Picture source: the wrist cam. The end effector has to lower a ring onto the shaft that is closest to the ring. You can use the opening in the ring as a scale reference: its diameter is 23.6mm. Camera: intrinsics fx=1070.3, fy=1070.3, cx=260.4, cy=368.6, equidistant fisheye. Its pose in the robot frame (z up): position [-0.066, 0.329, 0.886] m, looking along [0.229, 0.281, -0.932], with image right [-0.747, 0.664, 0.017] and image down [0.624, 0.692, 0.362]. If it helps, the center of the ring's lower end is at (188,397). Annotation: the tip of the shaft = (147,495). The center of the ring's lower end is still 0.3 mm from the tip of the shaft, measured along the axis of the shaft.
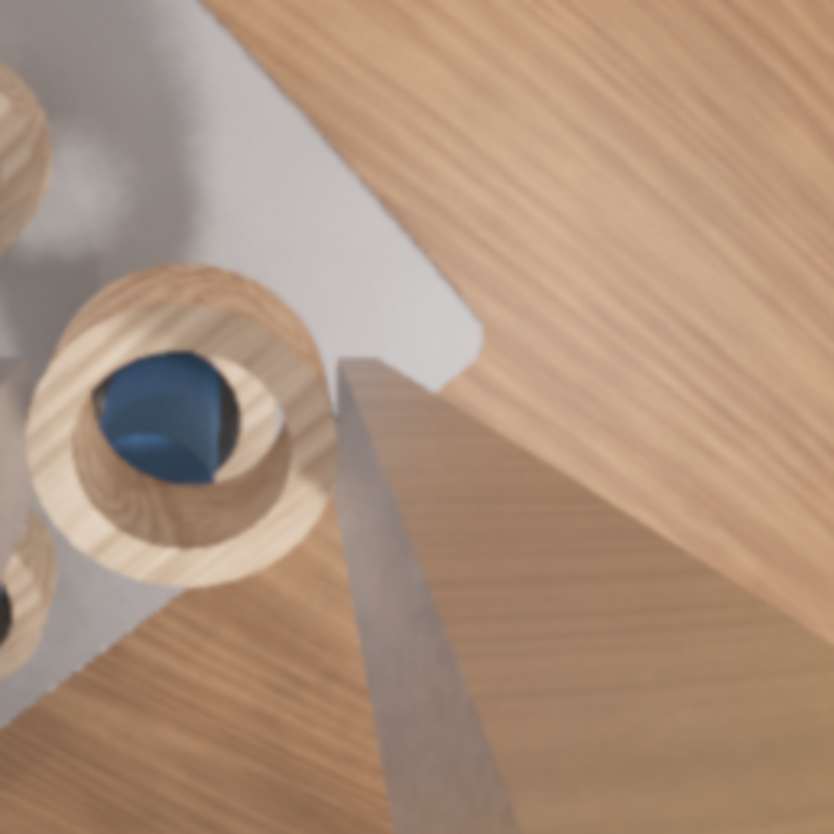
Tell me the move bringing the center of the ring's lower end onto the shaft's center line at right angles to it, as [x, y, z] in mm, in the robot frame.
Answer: [13.0, 6.4, 0.0]

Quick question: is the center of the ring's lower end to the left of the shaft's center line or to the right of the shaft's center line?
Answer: Right

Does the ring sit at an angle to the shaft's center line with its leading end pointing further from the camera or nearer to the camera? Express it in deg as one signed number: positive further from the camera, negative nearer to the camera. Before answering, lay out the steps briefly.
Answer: If it were straight, the ring would be seen about 23° from end-on
It's seen about 23° from end-on
Its tail end leans 23 - 23 = 0°
Answer: 0

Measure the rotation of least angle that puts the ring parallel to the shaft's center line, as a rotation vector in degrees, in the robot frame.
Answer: [0, 0, 0]

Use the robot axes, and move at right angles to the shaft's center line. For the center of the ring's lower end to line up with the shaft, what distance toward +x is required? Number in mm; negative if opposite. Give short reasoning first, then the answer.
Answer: Move to the right ≈ -3.2 mm, along [-0.63, 0.78, 0.00]
Move further from the camera ≈ 14.1 mm, along [0.78, 0.63, 0.00]
x: -3.2 × -0.63 + 14.1 × 0.78 = 13.0 mm
Answer: 13.0

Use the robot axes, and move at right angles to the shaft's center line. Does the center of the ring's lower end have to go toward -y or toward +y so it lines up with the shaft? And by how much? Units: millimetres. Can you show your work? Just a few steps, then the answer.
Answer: Move to the right ≈ -3.2 mm, along [-0.63, 0.78, 0.00]
Move further from the camera ≈ 14.1 mm, along [0.78, 0.63, 0.00]
y: -3.2 × 0.78 + 14.1 × 0.63 = 6.4 mm
Answer: +y, 6.4 mm

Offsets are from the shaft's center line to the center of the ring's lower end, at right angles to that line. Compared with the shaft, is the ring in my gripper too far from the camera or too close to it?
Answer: It's too close to the camera.

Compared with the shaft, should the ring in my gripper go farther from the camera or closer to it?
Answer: It should go farther from the camera.
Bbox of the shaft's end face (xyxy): [81, 434, 214, 553]
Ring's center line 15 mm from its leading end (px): (181,452)
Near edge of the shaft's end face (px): (156,435)
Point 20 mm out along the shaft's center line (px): (134,581)
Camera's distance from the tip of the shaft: 13.4 cm
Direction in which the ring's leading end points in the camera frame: [-0.01, -0.36, 0.93]
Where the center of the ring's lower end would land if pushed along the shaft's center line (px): (188,397)
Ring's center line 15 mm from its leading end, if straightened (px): (182,452)
